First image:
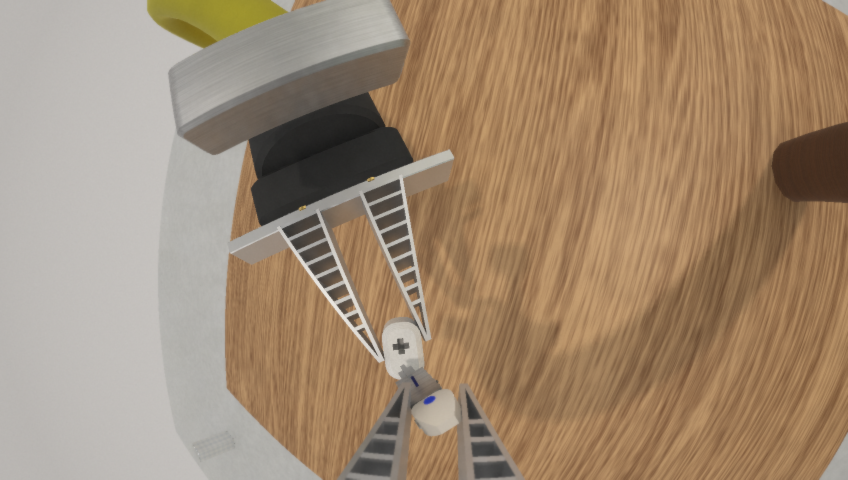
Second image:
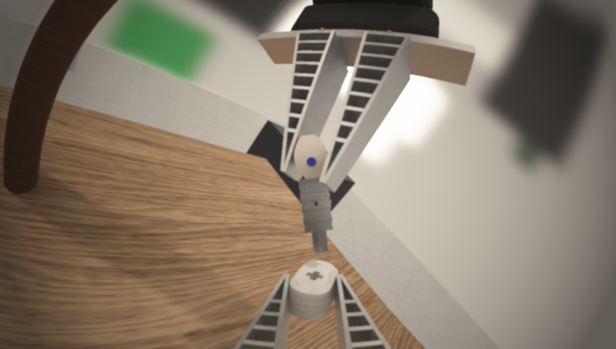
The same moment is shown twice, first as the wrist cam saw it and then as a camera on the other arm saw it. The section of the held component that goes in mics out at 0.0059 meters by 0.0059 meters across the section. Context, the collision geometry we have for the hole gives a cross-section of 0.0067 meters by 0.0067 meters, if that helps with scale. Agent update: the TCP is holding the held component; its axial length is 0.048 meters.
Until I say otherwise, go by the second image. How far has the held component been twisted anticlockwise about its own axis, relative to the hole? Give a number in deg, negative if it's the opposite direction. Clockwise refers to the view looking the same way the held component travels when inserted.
22
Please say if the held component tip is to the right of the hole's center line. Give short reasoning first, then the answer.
Tip at (321, 251), hole at (314, 275)
Gap along the axis ≈ 7.0 mm
Pushed straight in, it lands at (319, 265)
Its miss has a component of 3.9 px to the right
Scale that way ≈ 2.44 px/mm
Offset = 3.9 / 2.44 = 1.6 mm
So: yes
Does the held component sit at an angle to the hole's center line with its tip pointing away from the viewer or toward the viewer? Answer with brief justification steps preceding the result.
If it were straight, the held component would be seen about 64° from end-on
It's seen about 68° from end-on
Its back end leans 68 - 64 = 4° away from the viewer, so its tip points toward the viewer
So: toward
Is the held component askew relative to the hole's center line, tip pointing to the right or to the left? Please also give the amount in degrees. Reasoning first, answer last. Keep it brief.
Tip at (321, 251)
30 mm back along its center line: (313, 179)
If it were straight, that would be at (327, 180)
The difference has a component of 14.4 px to the left
At about 2.57 px/mm, that's 14.4 / 2.57 = 5.6 mm
Its back end leans asin(5.6 / 30) = 11° that way, so its tip points to the right
So: right, 11°
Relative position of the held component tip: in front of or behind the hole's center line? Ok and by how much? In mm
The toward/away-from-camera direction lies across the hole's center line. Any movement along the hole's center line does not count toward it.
behind, 8.4 mm
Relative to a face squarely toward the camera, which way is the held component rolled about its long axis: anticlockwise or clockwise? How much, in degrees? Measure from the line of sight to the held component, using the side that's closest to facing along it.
Hard to tell from this view: somewhere between 12° clockwise and 18° anticlockwise. I'd look again from closer, or from another side.
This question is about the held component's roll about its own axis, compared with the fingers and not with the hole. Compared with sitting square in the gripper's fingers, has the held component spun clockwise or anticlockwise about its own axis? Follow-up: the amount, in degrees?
anticlockwise, 29°
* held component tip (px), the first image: (405, 370)
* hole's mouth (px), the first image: (401, 346)
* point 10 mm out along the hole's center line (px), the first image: (401, 352)
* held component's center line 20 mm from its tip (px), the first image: (419, 388)
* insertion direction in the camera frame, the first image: [-0.11, 0.09, 0.99]
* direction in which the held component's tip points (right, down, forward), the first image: [-0.31, 0.08, 0.95]
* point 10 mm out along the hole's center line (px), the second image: (316, 253)
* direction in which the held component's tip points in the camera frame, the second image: [0.11, 0.99, 0.04]
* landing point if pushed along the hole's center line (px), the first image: (404, 365)
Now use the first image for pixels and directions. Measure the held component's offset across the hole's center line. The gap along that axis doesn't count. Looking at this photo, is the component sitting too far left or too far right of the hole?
It's sitting too far right.
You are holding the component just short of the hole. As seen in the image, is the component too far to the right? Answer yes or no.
Yes
